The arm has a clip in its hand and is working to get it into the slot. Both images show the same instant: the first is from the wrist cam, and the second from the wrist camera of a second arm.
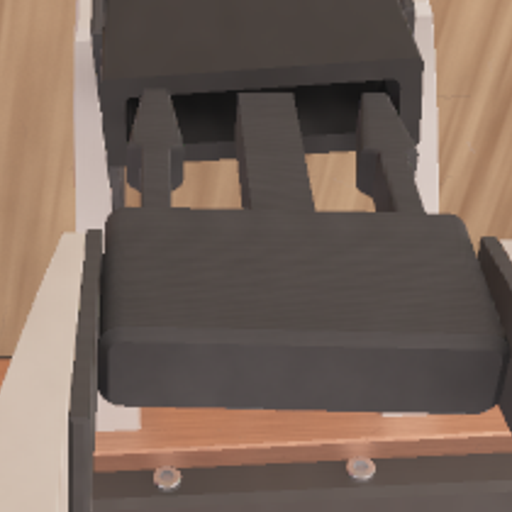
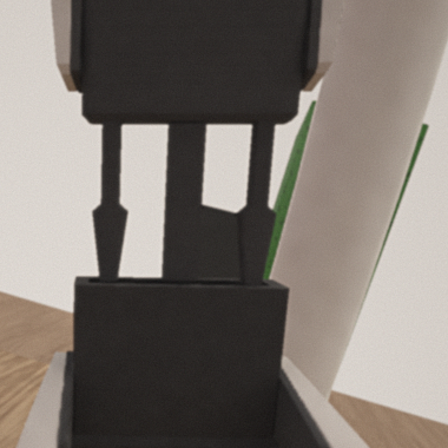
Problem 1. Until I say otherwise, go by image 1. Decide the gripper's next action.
Roll the clip 5.6° counterclockwise, as seen from its back end. Then slide it straight in.
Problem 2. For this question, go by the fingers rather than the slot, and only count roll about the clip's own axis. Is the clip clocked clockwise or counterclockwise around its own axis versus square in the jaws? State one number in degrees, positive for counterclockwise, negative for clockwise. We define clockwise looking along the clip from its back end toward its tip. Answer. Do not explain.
0.0
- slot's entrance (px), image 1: (261, 114)
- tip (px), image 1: (263, 114)
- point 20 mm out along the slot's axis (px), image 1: (274, 201)
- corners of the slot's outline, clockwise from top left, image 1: (122, 98), (400, 78), (398, 129), (127, 148)
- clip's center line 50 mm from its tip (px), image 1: (301, 376)
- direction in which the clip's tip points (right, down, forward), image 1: [0.03, -0.56, 0.83]
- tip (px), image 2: (178, 280)
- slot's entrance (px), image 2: (177, 281)
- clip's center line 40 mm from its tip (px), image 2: (190, 50)
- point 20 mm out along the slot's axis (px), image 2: (183, 172)
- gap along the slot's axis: 0 mm
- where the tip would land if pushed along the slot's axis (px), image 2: (178, 281)
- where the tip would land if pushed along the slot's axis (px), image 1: (263, 113)
